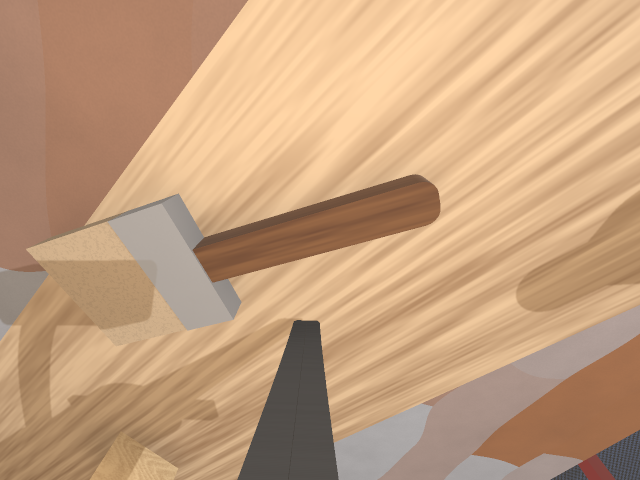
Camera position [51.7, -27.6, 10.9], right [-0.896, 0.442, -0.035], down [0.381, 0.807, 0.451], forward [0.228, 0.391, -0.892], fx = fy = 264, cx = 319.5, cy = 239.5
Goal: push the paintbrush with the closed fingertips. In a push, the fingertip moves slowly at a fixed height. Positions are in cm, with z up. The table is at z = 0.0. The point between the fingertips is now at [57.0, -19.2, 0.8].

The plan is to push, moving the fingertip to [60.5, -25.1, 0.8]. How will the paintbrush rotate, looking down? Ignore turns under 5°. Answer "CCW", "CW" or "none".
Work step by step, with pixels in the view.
The push goes from [307, 322] to [178, 256].
In the view, it goes mostly left.
The center of mass is at [196, 263].
The push's line passes through the center of mass.
Pushing left, through the center of mass, slides it with almost no turn.
Answer: none

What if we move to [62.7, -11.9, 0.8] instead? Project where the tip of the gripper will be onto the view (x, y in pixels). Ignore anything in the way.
[282, 423]

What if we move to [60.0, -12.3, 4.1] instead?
[311, 475]
